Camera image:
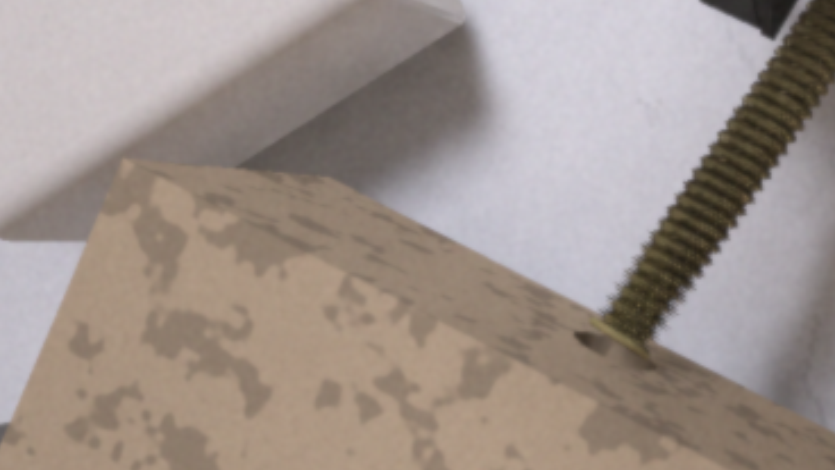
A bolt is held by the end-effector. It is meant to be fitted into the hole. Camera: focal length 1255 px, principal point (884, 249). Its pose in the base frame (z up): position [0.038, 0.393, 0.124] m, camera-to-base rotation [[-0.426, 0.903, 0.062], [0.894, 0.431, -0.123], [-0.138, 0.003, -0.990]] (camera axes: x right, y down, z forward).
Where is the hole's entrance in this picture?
(615, 350)
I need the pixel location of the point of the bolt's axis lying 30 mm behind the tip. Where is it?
(817, 47)
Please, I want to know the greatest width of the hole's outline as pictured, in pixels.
90 px
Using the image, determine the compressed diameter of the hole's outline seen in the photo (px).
20 px
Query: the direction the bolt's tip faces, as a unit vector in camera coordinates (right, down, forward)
[-0.53, 0.83, -0.19]
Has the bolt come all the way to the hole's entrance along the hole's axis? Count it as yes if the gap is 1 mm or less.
yes
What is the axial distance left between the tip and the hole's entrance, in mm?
1 mm
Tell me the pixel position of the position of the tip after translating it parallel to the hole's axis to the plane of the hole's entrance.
(612, 351)
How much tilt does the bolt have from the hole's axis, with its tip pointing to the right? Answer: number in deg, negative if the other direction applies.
-10
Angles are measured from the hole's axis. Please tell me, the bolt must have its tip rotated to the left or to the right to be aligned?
To the right.
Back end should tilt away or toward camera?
toward
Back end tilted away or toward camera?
away
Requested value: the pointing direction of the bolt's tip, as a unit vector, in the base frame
[0.96, -0.10, 0.27]
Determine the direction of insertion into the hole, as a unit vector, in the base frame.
[1.00, 0.00, 0.00]
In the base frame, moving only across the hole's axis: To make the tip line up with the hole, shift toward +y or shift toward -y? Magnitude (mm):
0 mm
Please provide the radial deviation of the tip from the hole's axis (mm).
1 mm
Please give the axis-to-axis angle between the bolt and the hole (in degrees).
16 deg
